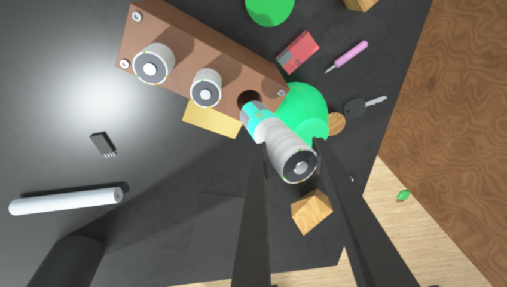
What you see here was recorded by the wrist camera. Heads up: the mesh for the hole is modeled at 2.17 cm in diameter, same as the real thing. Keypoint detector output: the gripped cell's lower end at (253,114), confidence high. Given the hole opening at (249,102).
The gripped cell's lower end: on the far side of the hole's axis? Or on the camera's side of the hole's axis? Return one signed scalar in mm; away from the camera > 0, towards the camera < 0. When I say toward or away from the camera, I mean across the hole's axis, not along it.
-1.1
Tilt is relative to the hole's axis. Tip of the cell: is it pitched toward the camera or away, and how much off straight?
Away, 2°
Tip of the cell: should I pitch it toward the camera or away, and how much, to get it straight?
Toward, 2°
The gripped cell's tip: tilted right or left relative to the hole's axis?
Left
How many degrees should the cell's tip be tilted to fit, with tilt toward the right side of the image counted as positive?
15°
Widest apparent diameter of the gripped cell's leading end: 28 px
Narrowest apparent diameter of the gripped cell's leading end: 24 px
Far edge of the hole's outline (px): (252,113)
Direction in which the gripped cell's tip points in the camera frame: [-0.35, -0.47, 0.81]
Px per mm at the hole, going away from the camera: 1.1
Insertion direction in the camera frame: [-0.11, -0.57, 0.82]
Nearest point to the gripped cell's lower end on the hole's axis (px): (252,115)
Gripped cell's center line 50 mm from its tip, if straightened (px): (261,155)
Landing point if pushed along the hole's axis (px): (250,100)
